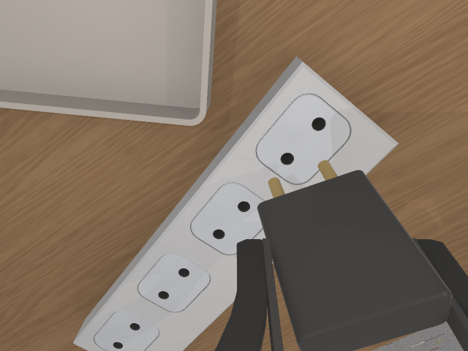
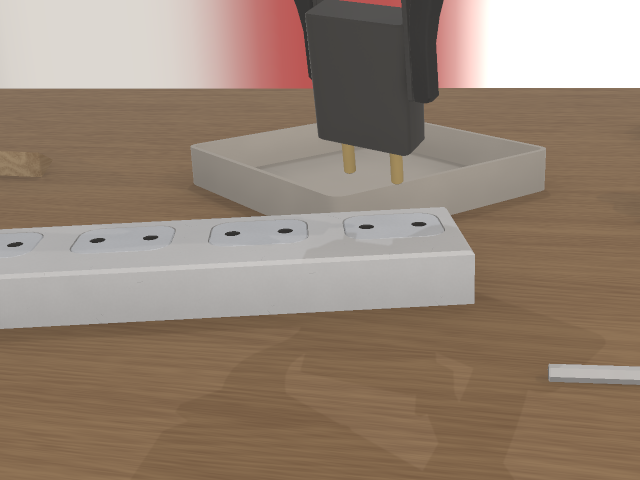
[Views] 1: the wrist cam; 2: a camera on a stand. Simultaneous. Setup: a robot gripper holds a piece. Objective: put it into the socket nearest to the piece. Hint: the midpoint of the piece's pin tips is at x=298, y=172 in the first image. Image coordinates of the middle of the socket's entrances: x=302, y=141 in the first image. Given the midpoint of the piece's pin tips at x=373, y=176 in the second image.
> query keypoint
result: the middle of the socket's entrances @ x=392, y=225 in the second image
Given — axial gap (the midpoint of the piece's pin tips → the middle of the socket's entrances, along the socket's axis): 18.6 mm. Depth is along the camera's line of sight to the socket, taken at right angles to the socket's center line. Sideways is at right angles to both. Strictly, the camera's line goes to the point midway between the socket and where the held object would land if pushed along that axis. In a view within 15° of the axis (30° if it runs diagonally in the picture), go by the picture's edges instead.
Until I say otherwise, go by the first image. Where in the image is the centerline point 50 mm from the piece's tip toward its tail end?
x=356, y=291

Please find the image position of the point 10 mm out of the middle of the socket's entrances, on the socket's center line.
x=306, y=150

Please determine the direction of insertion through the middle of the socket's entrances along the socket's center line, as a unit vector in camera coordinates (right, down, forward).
[0.03, -0.43, 0.90]

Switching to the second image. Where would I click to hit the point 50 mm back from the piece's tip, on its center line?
x=364, y=43

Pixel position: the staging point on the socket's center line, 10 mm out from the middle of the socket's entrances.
x=392, y=198

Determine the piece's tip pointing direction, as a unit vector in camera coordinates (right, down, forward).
[0.09, 0.82, 0.57]

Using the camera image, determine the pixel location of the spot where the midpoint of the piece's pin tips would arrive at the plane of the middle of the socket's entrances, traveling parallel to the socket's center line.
x=374, y=226

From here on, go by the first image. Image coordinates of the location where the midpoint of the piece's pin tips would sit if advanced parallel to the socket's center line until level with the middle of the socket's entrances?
x=292, y=153

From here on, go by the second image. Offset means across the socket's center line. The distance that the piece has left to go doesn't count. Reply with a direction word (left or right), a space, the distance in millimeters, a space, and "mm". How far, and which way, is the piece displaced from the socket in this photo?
left 6.5 mm

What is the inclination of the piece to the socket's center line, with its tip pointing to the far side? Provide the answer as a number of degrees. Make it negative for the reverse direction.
16

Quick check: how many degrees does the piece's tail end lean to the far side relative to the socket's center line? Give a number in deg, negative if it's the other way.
-16

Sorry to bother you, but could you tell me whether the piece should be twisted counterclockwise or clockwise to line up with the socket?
Counterclockwise

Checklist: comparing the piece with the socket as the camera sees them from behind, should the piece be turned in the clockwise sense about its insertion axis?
No

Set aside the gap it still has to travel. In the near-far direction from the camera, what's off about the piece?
It's too near the camera.

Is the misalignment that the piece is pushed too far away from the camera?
No

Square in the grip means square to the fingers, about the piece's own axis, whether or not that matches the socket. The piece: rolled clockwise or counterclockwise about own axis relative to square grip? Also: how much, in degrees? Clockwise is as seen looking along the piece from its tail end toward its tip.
Counterclockwise, 17 deg

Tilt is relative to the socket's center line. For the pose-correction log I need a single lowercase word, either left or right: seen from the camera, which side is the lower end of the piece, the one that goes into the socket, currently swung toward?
right

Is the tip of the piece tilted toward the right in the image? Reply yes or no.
yes

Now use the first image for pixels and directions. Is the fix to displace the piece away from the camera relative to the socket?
No
